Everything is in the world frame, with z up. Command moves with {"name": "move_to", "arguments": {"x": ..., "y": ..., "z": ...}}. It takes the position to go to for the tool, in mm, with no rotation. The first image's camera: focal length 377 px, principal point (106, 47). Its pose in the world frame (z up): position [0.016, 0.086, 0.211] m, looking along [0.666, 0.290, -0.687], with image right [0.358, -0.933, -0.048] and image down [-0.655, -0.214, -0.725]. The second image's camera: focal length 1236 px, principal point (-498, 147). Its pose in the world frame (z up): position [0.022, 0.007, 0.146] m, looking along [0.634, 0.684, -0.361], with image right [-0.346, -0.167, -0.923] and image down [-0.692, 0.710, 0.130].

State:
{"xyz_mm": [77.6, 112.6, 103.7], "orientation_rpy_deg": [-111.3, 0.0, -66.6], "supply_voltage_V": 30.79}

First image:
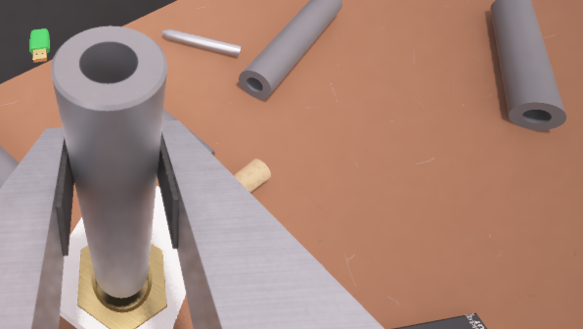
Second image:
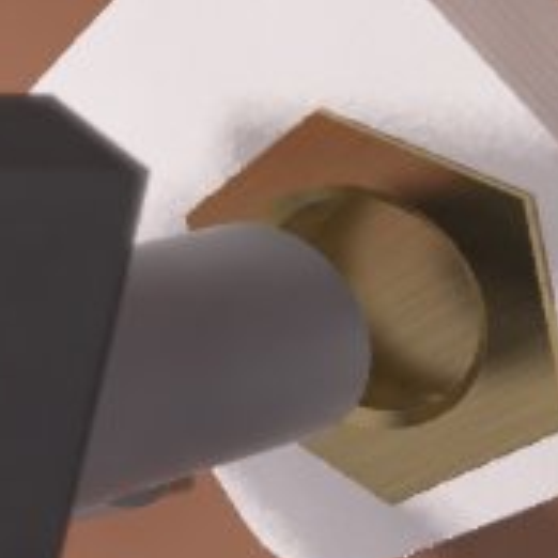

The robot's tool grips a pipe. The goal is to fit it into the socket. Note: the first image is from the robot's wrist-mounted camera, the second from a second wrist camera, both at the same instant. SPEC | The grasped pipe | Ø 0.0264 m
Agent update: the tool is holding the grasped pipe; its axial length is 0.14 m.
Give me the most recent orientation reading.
[-111.3, 0.0, -66.6]

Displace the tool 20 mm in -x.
{"name": "move_to", "arguments": {"x": 57.6, "y": 112.6, "z": 103.7}}
